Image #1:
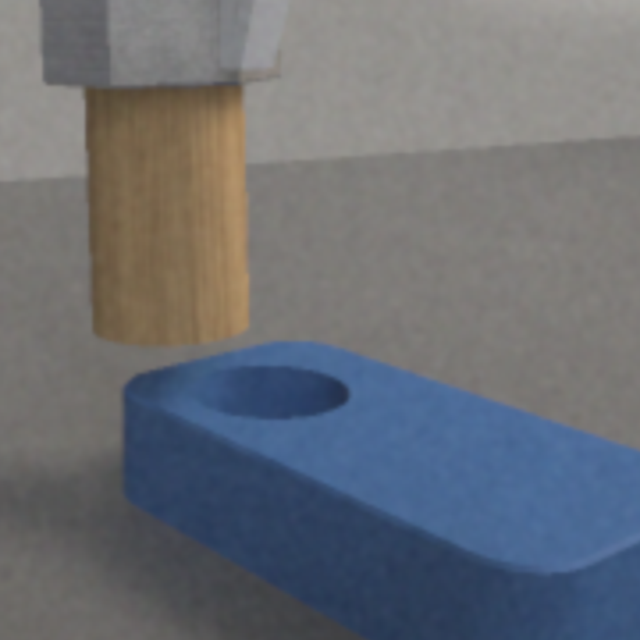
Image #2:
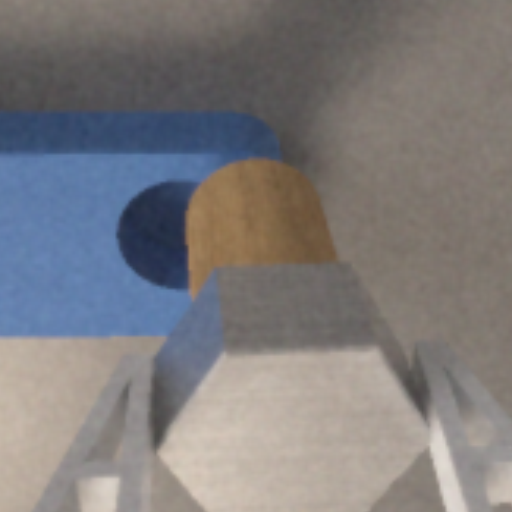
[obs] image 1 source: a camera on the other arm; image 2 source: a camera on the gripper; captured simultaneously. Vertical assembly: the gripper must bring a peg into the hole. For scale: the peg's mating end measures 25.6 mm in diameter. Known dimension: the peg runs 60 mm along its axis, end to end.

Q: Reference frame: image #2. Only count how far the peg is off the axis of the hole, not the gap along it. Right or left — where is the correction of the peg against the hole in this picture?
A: Left

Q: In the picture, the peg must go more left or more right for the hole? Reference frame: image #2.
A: More left

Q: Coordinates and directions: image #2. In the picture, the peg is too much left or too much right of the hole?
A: Too much right

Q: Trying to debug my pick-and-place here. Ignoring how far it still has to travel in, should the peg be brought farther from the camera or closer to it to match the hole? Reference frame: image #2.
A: Farther

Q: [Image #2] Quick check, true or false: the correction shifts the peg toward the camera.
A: False

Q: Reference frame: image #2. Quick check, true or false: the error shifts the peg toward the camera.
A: True

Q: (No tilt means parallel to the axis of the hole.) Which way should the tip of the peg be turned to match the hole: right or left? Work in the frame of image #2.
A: Right
